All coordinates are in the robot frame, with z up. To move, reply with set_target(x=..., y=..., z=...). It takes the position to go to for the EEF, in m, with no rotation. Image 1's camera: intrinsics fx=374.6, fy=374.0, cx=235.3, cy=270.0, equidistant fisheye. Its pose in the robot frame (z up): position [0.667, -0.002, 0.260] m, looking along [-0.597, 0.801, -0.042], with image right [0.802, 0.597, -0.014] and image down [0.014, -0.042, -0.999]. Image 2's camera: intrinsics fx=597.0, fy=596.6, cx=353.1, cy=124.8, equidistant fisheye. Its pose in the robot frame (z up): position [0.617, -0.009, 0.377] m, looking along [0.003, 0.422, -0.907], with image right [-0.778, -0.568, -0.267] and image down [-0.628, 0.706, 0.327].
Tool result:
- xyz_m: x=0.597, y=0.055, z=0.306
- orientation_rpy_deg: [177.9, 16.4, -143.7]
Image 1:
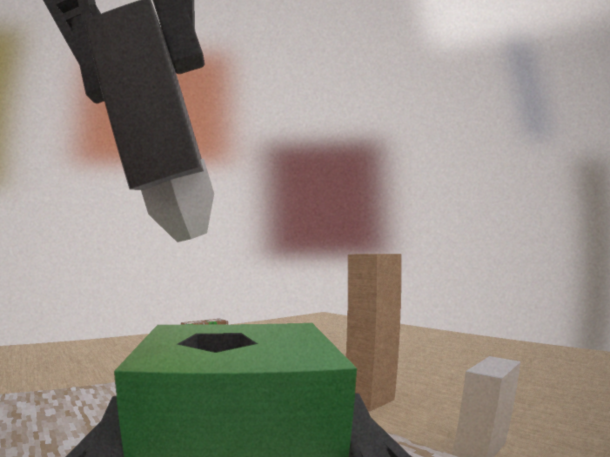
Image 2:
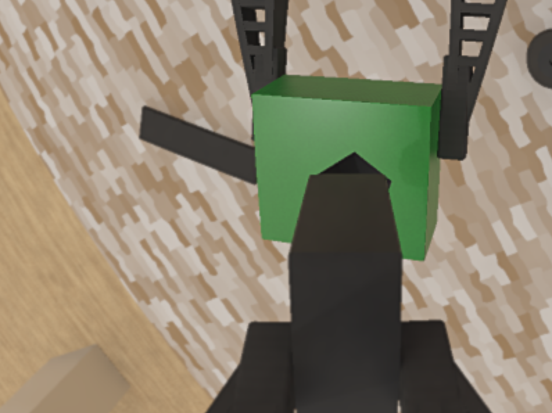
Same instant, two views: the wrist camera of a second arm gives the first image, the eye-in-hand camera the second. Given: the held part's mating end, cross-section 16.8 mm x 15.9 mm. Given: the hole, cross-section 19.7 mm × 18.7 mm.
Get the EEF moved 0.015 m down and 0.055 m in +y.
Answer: set_target(x=0.597, y=0.110, z=0.291)
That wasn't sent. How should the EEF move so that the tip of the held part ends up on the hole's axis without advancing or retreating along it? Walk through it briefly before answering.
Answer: Now at x=0.597, y=0.055, z=0.306
Move by x=0.005, y=0.003, z=0.000
x: 0.597 + 0.005 = 0.602
y: 0.055 + 0.003 = 0.058
z: 0.306 + 0.000 = 0.306
Answer: set_target(x=0.602, y=0.058, z=0.306)
